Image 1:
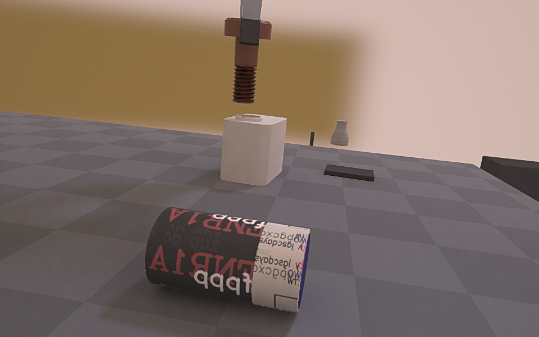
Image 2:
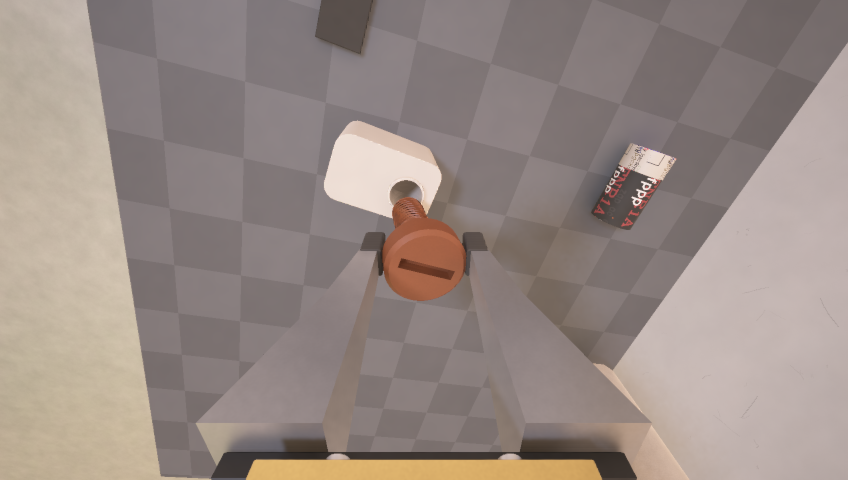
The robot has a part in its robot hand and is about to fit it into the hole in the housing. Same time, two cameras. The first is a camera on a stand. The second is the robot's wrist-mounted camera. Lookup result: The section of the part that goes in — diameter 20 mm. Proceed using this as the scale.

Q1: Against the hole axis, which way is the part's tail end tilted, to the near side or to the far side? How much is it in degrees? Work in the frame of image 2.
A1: Far side, 1°
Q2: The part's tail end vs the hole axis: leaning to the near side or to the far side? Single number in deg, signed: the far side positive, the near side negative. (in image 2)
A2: 1
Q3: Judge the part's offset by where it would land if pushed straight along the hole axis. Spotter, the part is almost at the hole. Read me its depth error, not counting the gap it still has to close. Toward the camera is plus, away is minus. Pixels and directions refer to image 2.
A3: -5.7 mm
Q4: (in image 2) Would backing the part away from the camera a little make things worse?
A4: Yes
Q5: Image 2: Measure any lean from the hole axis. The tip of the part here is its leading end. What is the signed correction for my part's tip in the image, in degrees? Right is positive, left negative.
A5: 5°
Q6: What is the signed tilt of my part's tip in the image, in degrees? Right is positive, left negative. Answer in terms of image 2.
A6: -5°
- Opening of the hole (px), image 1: (249, 116)
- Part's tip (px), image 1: (243, 101)
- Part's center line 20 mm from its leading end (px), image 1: (245, 77)
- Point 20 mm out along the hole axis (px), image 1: (250, 92)
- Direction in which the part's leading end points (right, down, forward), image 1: [-0.09, 0.94, 0.32]
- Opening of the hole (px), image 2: (406, 196)
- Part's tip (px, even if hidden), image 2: (407, 211)
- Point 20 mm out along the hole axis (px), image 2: (407, 207)
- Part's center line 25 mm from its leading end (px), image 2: (413, 229)
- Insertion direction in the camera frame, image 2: [-0.09, -0.46, 0.88]
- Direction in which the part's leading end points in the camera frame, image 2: [-0.17, -0.47, 0.87]
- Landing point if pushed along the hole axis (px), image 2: (406, 204)
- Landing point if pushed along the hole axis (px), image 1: (242, 115)
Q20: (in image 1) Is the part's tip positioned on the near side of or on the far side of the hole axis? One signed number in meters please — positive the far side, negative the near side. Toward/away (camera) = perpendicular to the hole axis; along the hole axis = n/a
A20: -0.0006
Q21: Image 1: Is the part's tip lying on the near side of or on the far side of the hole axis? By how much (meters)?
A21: Near side, 0.0006 m
